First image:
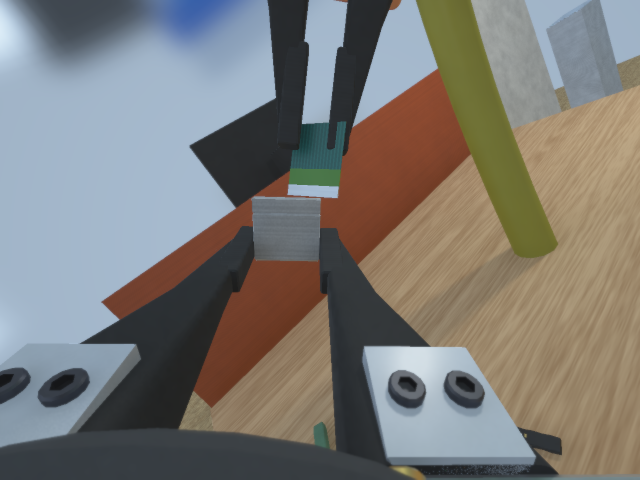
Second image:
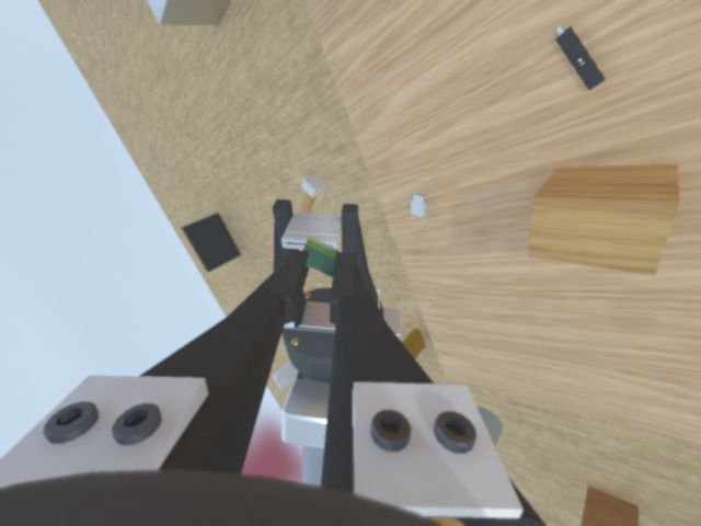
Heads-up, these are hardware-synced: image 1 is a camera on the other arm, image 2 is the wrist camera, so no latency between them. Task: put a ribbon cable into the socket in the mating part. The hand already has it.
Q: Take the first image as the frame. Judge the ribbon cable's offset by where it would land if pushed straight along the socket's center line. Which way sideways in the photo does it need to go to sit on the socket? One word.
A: left

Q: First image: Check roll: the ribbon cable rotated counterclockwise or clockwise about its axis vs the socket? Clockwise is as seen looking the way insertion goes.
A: clockwise

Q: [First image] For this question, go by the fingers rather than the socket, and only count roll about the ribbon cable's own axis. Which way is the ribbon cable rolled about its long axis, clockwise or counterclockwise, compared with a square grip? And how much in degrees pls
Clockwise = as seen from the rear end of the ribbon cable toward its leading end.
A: clockwise, 27°

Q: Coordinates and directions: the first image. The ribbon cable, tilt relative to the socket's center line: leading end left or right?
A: left

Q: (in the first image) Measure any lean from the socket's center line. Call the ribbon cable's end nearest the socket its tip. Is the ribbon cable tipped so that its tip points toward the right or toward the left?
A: Its tip points toward the left.

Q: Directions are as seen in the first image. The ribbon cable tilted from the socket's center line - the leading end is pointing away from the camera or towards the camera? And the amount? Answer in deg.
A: towards, 14°

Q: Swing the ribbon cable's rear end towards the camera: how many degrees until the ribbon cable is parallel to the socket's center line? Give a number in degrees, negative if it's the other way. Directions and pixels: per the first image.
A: 14

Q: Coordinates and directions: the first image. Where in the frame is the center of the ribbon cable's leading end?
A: (311, 196)

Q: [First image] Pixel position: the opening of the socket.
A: (286, 198)

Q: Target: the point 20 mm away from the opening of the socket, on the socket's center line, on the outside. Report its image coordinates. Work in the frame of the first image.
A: (286, 140)

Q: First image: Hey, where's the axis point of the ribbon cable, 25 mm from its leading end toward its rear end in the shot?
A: (319, 127)

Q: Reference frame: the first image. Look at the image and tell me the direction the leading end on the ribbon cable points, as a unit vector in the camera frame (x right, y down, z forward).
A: [-0.11, 0.99, 0.06]

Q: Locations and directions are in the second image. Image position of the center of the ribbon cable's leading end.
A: (329, 246)

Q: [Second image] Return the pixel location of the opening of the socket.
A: (309, 245)

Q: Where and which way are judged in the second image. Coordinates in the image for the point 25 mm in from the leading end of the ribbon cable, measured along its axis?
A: (324, 271)

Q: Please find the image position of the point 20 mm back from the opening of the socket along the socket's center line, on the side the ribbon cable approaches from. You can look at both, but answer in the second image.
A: (299, 274)

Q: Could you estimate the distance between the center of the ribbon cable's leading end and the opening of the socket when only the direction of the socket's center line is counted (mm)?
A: 1 mm

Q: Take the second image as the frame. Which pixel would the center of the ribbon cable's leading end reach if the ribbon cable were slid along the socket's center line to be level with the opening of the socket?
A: (329, 245)

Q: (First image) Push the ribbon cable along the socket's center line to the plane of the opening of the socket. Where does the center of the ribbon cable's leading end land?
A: (311, 198)

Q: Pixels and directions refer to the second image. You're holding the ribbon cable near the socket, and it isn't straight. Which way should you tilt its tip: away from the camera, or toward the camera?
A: toward

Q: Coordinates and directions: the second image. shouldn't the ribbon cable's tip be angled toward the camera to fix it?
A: yes
